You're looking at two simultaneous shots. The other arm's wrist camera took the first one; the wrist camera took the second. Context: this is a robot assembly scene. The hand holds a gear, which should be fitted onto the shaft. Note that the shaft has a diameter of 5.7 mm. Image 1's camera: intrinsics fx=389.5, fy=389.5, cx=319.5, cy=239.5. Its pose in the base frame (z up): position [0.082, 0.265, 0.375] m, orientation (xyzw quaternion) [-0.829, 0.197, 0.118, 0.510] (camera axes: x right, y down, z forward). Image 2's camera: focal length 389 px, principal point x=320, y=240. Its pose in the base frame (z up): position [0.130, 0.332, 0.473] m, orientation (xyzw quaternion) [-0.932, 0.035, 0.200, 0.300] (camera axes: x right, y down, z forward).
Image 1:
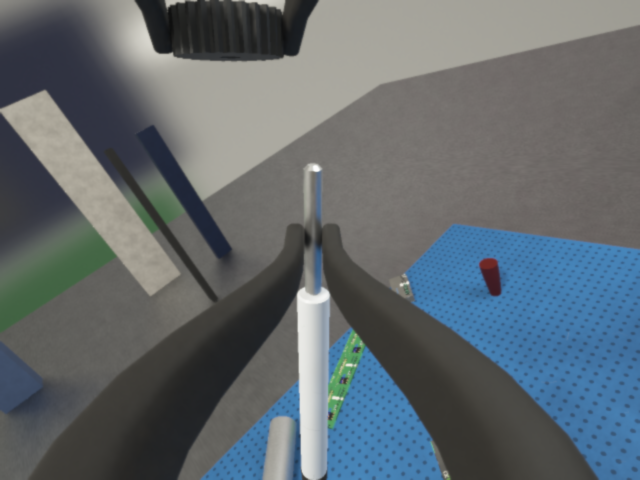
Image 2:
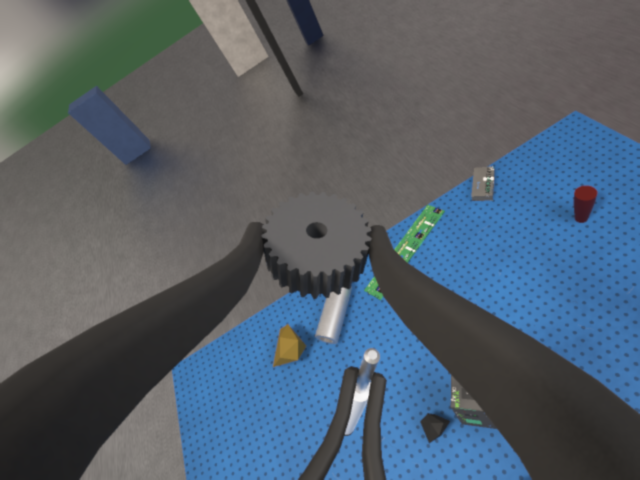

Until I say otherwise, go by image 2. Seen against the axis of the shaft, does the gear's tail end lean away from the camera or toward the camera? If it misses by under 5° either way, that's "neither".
neither
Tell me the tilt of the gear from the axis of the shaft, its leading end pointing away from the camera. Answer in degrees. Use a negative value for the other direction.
-4
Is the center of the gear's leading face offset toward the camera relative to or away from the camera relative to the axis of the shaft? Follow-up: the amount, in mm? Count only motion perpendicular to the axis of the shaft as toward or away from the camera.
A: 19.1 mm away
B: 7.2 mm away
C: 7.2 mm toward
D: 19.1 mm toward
A
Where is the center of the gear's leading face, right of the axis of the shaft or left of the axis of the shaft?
left
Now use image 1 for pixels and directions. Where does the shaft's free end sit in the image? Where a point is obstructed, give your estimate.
x=312, y=164
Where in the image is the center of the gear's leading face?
x=230, y=57
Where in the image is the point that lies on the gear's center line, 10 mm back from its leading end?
x=227, y=20
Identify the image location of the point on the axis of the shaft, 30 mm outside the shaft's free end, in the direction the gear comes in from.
x=312, y=53
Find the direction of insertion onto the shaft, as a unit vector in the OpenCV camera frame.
[0.00, 0.91, 0.41]
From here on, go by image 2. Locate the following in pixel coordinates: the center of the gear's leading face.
x=316, y=254
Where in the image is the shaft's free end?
x=372, y=354
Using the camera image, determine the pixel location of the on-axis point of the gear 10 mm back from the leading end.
x=316, y=235
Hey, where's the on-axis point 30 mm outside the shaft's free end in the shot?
x=385, y=320
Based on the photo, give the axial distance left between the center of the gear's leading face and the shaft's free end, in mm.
29.3 mm
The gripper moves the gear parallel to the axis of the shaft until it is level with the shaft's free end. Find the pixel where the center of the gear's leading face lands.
x=315, y=295
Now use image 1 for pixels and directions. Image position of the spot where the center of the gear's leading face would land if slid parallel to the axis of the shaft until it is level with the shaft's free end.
x=238, y=152
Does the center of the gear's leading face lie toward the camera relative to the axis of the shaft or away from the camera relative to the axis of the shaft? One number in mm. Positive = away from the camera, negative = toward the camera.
20.0
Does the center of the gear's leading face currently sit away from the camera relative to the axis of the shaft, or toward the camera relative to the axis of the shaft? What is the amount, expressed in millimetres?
away, 20.0 mm
